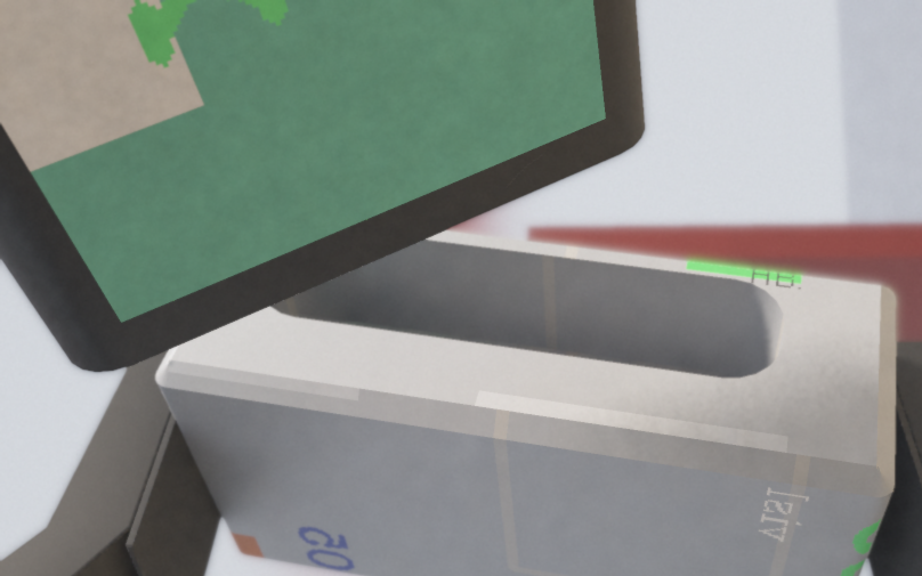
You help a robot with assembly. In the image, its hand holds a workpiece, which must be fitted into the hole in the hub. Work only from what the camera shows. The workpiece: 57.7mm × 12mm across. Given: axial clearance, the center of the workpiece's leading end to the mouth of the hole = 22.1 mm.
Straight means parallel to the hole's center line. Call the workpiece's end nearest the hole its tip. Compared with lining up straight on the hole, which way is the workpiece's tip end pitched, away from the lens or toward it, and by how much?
Toward the lens, 3°

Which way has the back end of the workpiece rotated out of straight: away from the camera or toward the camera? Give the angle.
Away from the camera, 3°

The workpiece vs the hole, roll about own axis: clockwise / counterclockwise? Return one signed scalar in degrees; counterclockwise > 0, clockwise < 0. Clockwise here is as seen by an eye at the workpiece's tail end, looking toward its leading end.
39

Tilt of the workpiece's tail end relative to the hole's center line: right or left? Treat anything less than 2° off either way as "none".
left

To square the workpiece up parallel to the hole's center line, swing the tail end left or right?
right

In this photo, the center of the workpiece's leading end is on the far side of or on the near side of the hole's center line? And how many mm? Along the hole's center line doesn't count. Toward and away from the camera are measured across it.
near side, 8 mm

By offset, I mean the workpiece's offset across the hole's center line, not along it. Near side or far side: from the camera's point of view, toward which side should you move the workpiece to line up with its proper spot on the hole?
Far side

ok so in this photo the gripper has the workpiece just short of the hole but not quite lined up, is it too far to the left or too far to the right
too far to the left

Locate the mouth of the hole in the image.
(516, 298)

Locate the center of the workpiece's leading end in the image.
(365, 219)

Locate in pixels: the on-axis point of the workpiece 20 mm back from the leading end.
(305, 34)

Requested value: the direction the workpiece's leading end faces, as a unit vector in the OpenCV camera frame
[0.12, 0.66, 0.74]

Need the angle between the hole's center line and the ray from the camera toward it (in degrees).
42°

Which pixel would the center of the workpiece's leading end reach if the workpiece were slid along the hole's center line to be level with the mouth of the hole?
(397, 367)
